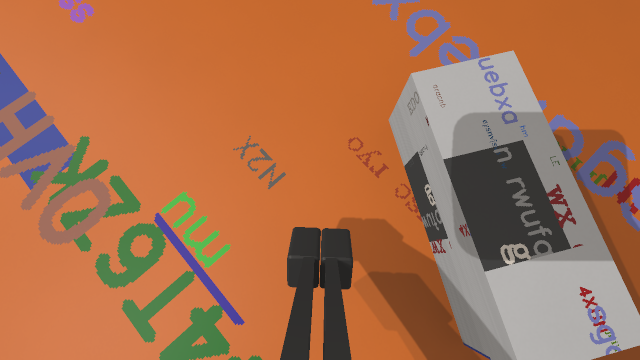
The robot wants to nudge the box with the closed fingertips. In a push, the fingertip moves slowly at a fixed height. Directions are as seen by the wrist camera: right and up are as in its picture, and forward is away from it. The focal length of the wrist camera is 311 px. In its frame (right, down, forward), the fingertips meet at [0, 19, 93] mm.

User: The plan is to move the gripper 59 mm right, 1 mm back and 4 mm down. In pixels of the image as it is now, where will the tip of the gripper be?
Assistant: [520, 254]

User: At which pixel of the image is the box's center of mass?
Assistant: [487, 203]

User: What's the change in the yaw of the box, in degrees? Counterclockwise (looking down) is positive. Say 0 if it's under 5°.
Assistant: 30

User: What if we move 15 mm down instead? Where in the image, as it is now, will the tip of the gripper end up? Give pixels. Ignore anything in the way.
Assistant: [320, 290]

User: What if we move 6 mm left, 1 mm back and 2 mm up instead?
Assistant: [300, 236]

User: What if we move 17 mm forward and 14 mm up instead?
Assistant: [320, 194]

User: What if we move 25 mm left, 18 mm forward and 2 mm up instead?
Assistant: [249, 225]

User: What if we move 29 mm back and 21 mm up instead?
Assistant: [321, 169]
